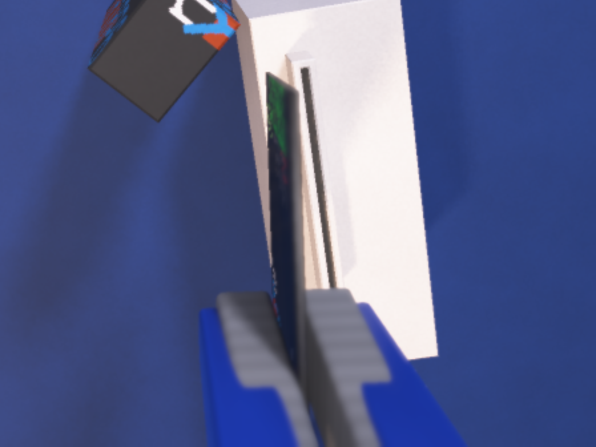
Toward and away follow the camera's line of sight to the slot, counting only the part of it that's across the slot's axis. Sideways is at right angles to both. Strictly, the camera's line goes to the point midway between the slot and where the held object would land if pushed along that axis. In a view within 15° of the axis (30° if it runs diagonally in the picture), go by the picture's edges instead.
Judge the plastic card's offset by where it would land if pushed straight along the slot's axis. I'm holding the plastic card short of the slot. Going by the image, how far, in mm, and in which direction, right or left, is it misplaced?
11.1 mm, left

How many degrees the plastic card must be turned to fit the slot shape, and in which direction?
7° counterclockwise

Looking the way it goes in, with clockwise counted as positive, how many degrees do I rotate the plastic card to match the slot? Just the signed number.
-7

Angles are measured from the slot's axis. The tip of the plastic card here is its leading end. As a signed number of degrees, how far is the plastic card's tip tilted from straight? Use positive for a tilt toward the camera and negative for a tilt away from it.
-14°

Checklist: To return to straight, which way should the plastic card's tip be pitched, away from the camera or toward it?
The tip should be pitched 14° toward the camera.

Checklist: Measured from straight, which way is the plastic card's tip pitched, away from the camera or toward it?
The tip is pitched 14° away from the camera.

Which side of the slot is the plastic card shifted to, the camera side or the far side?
The camera side, 8.7 mm.

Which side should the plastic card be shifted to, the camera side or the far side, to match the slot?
The far side, 8.7 mm.
